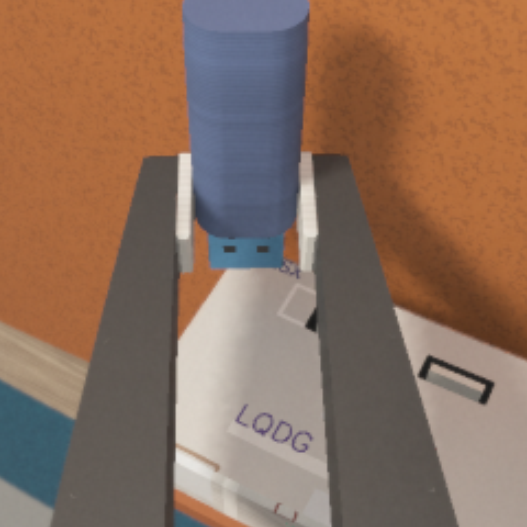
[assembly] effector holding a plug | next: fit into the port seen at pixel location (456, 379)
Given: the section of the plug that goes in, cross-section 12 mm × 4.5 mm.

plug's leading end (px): (246, 258)
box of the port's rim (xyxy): [416, 354, 495, 405]
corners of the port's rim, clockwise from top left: (427, 354), (495, 382), (485, 405), (416, 376)
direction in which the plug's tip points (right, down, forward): [-0.02, 0.69, 0.72]
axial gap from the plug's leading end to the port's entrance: 7.3 mm
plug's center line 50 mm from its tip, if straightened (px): (245, 26)
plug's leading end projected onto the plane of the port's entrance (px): (246, 282)
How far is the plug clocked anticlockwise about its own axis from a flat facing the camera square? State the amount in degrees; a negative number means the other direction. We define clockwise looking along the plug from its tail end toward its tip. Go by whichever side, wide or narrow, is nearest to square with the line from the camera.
1
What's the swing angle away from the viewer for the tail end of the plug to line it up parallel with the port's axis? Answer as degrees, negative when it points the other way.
0
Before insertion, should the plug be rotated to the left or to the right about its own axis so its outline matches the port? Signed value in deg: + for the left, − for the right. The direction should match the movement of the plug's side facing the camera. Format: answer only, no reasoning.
30
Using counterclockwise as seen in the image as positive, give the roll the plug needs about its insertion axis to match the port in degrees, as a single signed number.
-30
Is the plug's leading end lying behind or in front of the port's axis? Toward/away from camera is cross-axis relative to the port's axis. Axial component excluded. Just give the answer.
behind
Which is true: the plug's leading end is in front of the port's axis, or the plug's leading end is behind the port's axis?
behind
